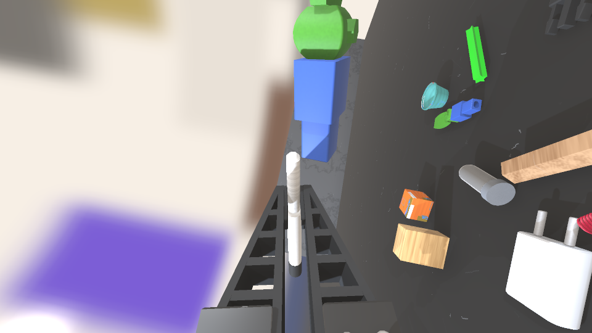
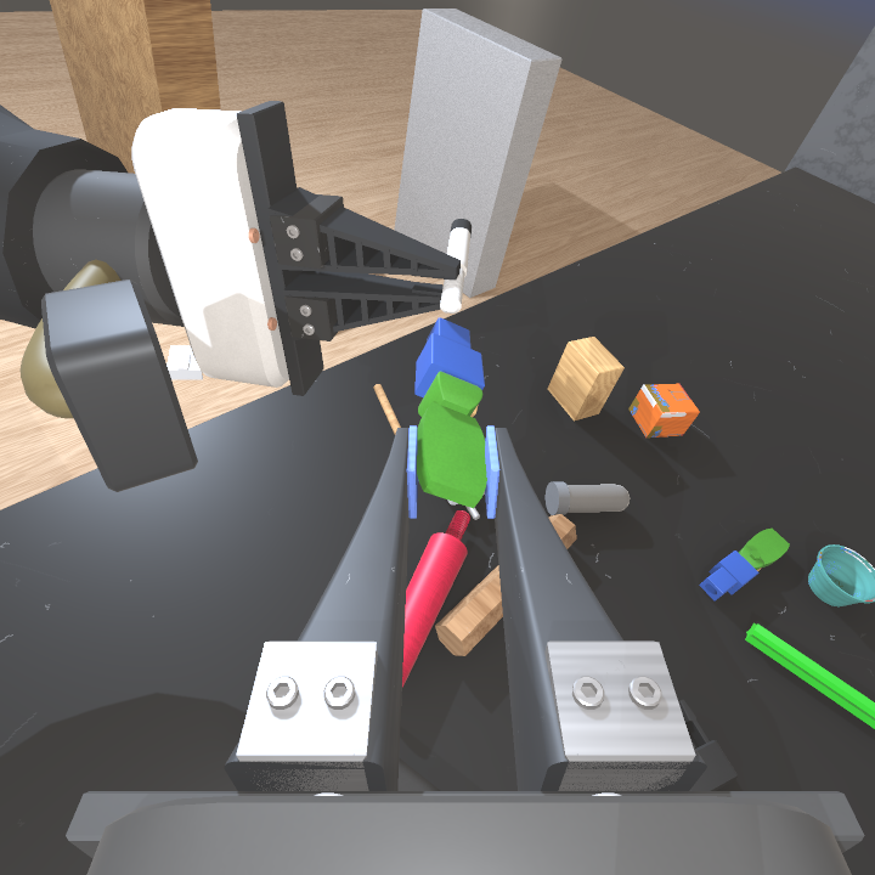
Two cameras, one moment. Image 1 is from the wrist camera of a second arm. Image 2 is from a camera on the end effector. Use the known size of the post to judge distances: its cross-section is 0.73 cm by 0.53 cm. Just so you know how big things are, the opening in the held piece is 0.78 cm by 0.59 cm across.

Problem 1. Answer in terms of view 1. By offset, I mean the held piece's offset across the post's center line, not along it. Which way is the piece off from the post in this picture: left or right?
right
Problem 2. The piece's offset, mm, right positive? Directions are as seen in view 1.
10.1 mm
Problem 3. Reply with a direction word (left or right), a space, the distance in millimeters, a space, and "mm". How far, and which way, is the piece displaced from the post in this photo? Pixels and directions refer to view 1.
right 10.1 mm
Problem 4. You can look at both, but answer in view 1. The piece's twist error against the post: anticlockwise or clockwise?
The twist error is clockwise.
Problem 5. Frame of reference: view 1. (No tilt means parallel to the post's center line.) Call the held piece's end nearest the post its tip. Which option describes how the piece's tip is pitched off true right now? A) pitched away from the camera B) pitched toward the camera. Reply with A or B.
B
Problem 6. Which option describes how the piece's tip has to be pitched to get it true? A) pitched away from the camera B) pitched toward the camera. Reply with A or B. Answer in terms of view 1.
A
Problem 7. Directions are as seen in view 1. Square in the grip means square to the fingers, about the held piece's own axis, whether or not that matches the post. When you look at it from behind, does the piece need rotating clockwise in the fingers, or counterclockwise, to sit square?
counterclockwise
